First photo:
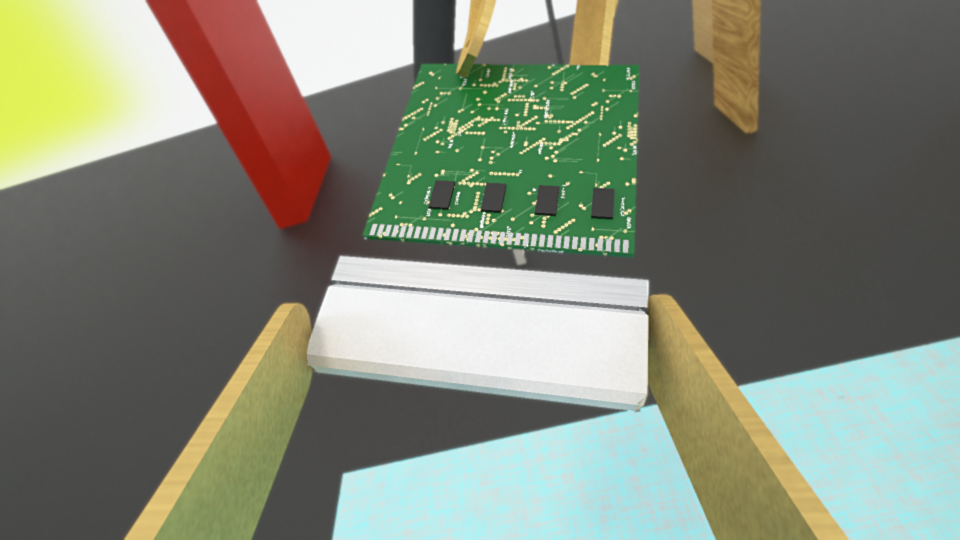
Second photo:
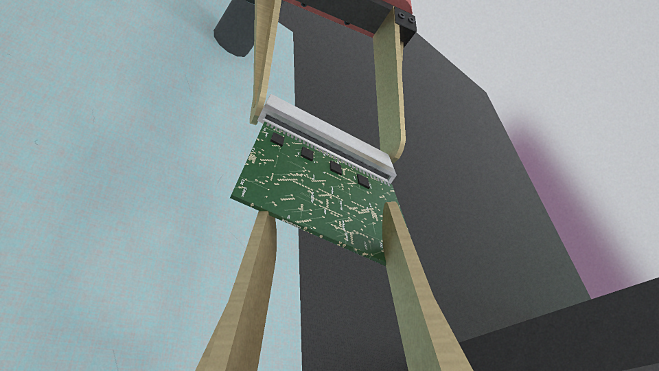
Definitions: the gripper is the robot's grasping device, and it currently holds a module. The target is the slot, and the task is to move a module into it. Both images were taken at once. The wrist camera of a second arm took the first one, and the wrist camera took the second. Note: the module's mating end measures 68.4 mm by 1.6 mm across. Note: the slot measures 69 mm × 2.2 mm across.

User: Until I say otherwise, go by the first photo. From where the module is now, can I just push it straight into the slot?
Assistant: Yes. It's lined up and straight, so guide it straight in.
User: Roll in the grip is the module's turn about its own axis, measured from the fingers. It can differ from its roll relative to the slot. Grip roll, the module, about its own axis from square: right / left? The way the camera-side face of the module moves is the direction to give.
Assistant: left
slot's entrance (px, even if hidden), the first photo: (487, 275)
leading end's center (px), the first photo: (492, 246)
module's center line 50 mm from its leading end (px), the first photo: (518, 108)
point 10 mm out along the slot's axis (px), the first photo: (493, 242)
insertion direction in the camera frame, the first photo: [-0.17, 0.84, -0.52]
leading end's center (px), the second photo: (330, 155)
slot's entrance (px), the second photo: (329, 148)
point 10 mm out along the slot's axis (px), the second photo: (329, 156)
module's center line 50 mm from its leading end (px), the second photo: (332, 209)
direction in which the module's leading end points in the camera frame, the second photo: [-0.01, -0.45, 0.89]
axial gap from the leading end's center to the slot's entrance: 9 mm
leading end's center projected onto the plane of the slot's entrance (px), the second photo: (330, 148)
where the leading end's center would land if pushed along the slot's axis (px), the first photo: (486, 275)
